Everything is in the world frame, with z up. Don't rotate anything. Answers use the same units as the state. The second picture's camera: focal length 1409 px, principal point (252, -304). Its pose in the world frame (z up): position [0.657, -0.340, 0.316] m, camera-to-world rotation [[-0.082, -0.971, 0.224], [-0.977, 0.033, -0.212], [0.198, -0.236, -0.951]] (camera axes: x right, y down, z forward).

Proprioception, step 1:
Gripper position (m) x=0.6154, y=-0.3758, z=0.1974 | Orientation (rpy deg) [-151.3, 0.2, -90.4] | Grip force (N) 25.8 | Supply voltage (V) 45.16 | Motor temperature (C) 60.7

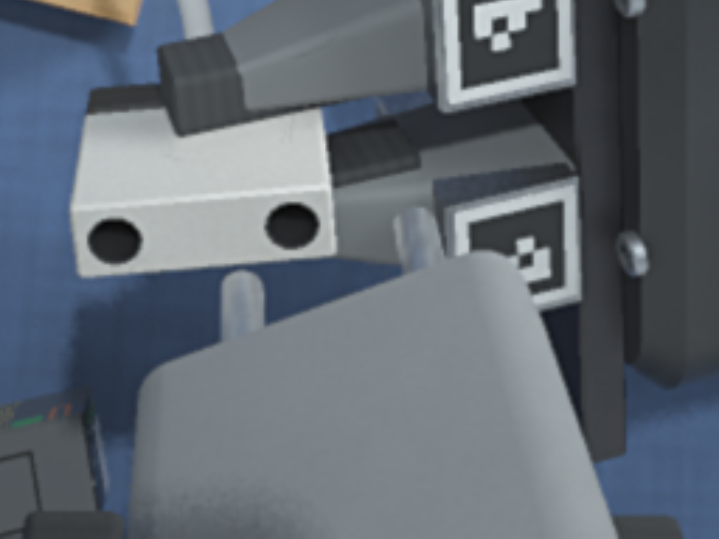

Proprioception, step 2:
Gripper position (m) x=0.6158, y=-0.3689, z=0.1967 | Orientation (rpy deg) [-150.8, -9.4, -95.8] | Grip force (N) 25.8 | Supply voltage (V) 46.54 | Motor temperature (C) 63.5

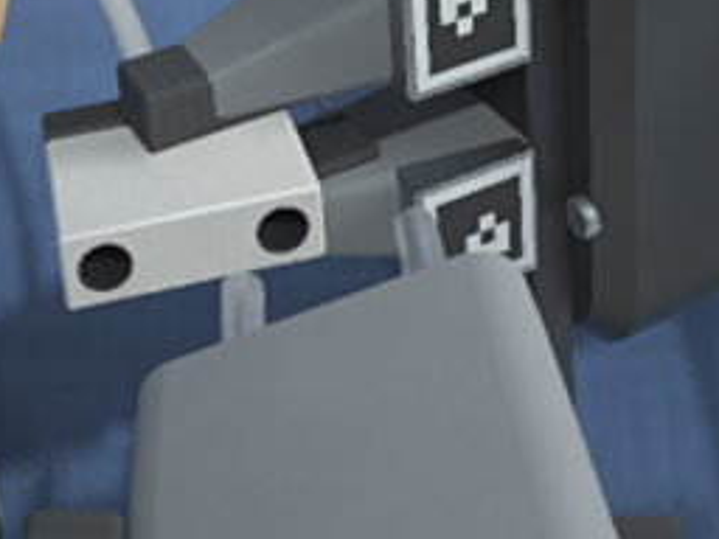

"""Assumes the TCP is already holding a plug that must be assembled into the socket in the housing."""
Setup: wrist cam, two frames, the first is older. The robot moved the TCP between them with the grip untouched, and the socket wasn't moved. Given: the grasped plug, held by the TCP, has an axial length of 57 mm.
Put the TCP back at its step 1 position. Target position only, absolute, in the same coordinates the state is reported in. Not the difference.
x=0.6154, y=-0.3758, z=0.1974
